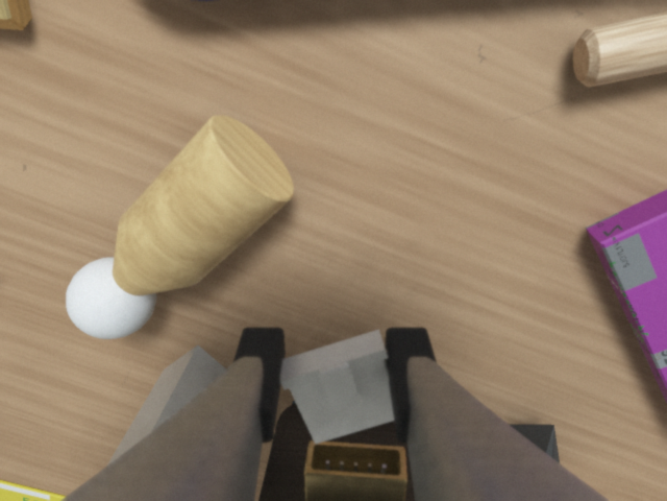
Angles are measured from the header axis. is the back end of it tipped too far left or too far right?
left

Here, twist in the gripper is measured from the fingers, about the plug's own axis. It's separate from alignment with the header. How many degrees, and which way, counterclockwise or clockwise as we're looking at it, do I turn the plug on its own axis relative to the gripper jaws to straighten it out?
5 degrees clockwise

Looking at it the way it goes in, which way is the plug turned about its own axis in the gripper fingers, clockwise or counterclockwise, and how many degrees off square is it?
5° counterclockwise

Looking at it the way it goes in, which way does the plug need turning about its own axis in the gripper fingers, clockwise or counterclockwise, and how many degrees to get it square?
5° clockwise

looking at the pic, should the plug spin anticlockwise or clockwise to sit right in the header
clockwise

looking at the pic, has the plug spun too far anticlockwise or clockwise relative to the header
anticlockwise

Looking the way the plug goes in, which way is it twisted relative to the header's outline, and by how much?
Counterclockwise, 10°
